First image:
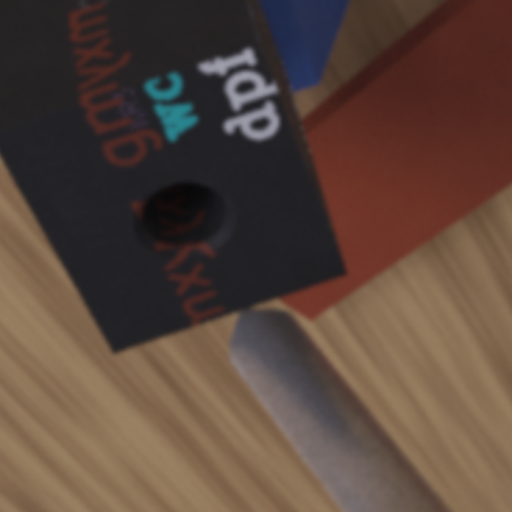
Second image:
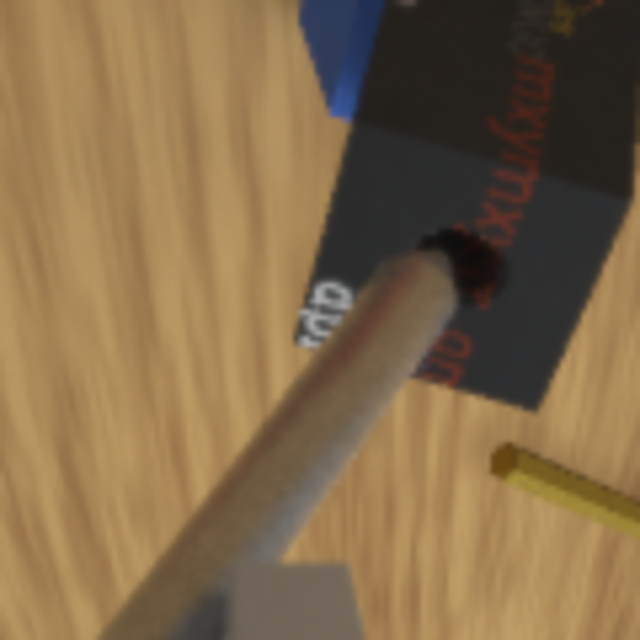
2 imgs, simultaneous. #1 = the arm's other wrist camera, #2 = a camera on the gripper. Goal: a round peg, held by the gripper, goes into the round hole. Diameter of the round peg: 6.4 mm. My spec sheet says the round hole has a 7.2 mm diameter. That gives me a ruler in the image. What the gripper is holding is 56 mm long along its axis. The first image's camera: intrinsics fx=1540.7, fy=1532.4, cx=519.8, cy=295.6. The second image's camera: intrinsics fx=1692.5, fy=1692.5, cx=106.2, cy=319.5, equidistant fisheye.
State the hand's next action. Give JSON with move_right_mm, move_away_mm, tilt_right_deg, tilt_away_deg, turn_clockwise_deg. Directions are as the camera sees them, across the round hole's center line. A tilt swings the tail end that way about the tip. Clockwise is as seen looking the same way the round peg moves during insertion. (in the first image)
{"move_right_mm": -3.3, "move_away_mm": -6.5, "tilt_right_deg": -16, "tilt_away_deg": 5, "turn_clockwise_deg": 0}
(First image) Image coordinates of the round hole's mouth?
[185, 220]
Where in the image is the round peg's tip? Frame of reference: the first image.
[245, 317]
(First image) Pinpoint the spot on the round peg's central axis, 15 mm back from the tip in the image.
[323, 417]
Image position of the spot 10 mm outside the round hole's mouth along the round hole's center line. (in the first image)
[200, 297]
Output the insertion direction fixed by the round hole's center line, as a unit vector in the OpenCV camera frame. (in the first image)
[-0.27, -0.66, 0.70]
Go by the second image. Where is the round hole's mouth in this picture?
[456, 267]
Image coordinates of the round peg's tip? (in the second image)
[439, 257]
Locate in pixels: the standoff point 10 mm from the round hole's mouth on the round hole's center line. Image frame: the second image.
[437, 358]
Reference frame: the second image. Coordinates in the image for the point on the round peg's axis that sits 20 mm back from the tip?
[310, 436]
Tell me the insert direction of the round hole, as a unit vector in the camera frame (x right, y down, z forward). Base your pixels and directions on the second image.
[0.29, -0.71, 0.64]
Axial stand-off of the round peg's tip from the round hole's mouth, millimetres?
6.4 mm
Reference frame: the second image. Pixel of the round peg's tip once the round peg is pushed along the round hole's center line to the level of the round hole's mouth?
[451, 200]
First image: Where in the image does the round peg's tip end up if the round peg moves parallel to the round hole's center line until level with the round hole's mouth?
[235, 268]
